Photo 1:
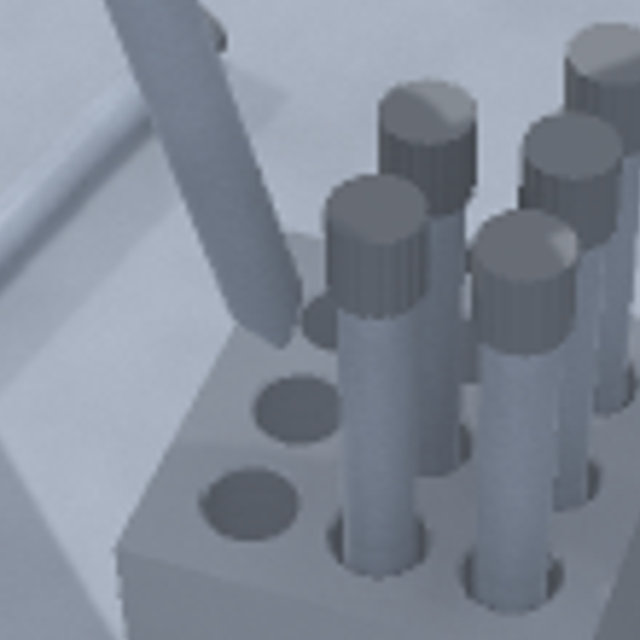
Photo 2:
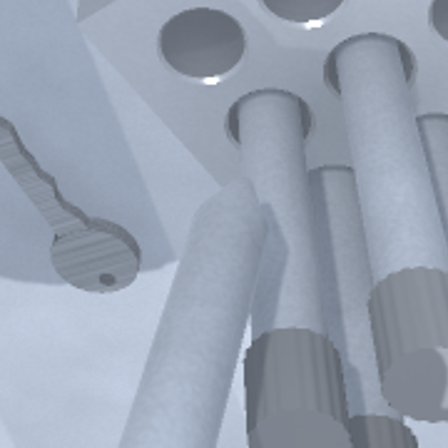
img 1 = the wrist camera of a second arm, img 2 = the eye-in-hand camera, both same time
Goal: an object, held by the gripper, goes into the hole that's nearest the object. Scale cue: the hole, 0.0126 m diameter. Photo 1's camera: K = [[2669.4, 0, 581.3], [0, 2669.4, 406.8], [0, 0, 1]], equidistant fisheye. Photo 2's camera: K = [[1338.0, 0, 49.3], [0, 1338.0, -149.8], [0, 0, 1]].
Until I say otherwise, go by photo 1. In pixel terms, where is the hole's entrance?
(251, 501)

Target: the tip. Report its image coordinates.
(281, 340)

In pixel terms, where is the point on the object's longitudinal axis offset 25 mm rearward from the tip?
(232, 211)

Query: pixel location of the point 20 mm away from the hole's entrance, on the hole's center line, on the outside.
(244, 397)

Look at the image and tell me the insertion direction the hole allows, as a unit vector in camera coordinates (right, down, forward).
[-0.05, 0.68, 0.74]

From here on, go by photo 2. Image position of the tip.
(243, 183)

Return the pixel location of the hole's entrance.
(202, 46)

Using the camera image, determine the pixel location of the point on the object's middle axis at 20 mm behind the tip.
(212, 291)

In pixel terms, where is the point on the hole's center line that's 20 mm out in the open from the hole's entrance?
(204, 132)

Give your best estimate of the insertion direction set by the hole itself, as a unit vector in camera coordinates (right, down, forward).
[0.09, -0.46, 0.89]

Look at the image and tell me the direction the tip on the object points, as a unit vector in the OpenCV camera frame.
[0.31, -0.42, 0.85]

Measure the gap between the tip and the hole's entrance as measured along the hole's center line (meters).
0.029

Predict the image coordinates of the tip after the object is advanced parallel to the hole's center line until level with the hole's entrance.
(235, 54)

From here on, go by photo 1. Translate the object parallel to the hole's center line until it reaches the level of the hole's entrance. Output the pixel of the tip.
(289, 491)

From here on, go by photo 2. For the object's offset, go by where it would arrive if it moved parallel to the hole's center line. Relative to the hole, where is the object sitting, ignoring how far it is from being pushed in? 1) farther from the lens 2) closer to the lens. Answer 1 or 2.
1

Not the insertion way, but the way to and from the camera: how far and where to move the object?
2 mm closer to the camera

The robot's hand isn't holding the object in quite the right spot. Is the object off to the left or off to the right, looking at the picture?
It's off to the right.

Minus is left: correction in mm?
-5 mm

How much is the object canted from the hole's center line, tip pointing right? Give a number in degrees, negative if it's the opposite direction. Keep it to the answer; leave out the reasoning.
13

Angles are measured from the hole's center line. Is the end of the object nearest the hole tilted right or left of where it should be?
right

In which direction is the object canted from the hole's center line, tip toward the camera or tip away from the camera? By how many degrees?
2° away

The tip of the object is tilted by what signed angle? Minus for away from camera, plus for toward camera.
-2°

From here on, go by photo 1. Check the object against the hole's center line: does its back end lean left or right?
Left

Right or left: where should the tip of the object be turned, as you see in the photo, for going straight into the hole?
left

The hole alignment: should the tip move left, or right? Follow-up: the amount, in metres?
0.005 m left

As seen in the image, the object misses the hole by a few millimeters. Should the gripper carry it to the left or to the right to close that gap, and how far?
To the left, 5 mm
